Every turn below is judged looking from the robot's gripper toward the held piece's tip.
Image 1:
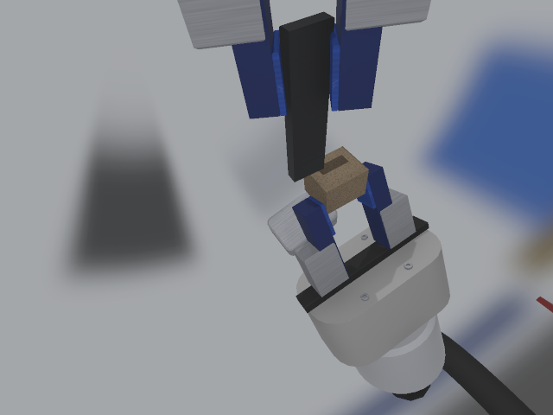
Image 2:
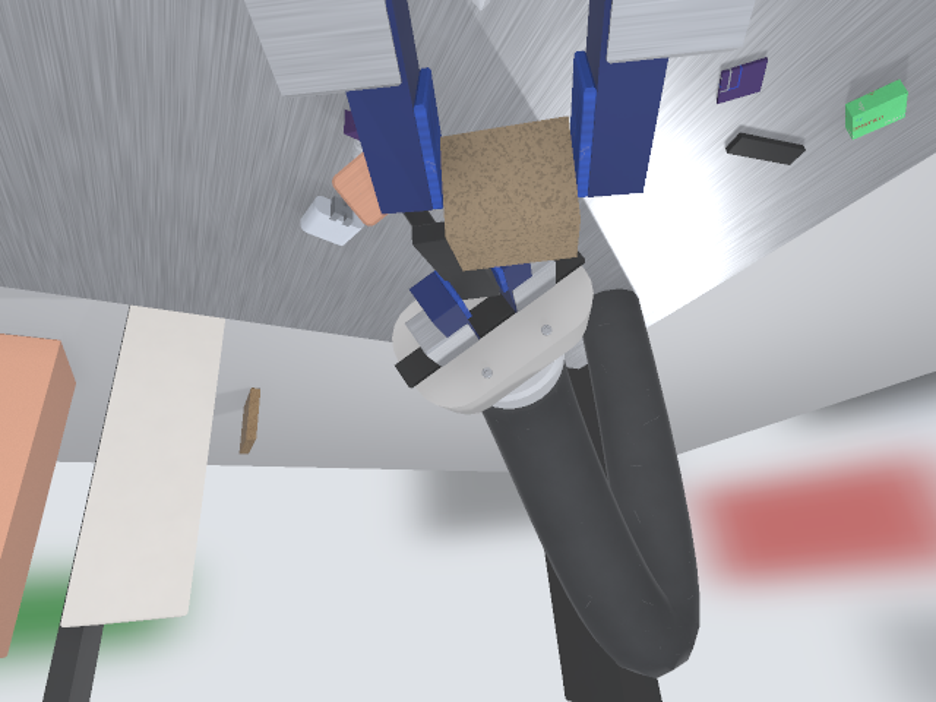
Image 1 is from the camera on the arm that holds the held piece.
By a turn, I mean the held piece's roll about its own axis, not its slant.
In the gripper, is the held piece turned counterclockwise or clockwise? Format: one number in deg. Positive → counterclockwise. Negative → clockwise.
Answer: 31

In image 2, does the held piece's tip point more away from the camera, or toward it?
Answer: Toward
